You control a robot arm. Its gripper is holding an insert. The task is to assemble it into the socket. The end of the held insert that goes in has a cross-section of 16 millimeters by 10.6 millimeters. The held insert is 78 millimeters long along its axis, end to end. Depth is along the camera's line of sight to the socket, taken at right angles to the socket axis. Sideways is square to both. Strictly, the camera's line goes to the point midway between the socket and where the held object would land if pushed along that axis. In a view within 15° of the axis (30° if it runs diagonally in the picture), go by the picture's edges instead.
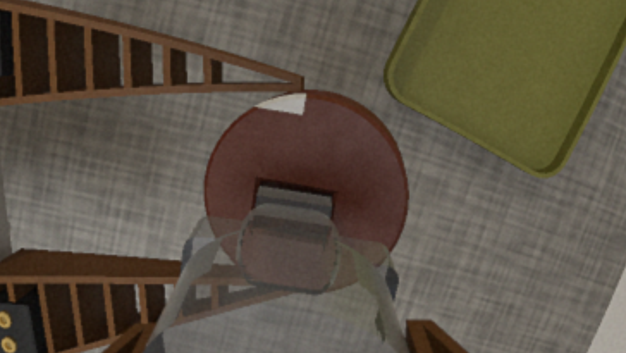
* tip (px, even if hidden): [291, 213]
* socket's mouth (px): [292, 211]
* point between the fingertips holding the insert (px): [283, 340]
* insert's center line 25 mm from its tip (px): [289, 247]
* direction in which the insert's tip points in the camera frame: [0.02, -0.43, 0.90]
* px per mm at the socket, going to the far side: 4.2
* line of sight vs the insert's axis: 15 deg
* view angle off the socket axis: 16 deg
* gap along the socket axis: 1.0 mm
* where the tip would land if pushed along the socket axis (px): [292, 212]
